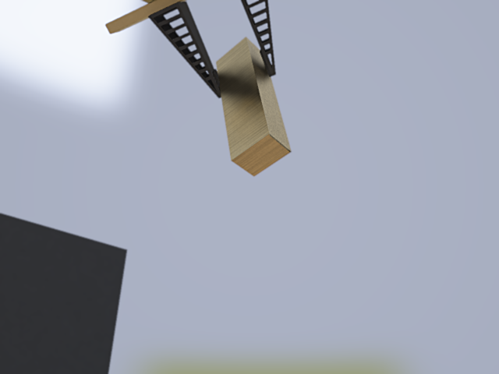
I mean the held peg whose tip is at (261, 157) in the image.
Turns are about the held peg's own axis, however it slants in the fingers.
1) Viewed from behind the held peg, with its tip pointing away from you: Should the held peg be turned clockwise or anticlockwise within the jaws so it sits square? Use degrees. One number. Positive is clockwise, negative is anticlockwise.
-19
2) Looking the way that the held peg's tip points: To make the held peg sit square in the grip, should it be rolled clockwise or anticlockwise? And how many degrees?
Anticlockwise, 19°
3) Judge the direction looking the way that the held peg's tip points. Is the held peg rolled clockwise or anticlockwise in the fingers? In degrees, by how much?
Clockwise, 19°
